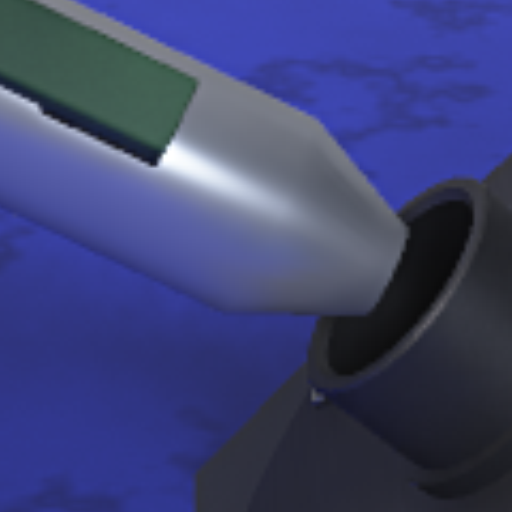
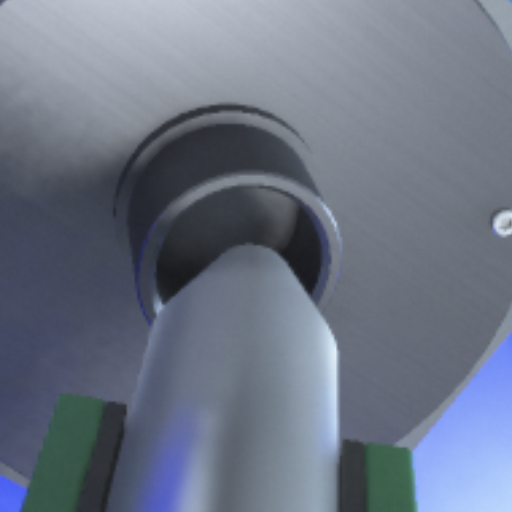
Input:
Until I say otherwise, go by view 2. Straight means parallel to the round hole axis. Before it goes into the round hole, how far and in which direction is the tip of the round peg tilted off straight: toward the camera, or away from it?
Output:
2° toward the camera
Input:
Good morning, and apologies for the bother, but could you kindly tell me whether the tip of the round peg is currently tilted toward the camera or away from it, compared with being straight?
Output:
Toward
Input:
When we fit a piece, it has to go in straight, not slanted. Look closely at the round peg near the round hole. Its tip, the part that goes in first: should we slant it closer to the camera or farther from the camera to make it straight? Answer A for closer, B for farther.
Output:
B
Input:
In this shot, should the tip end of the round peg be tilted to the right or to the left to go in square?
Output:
It should be tilted to the left.
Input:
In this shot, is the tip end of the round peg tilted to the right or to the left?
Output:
It's tilted to the right.
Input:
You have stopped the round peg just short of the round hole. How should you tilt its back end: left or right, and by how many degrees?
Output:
Right, 18°
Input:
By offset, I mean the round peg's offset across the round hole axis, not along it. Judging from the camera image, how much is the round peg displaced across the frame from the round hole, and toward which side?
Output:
1.2 mm toward the right
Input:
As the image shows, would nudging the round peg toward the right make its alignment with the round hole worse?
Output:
Yes
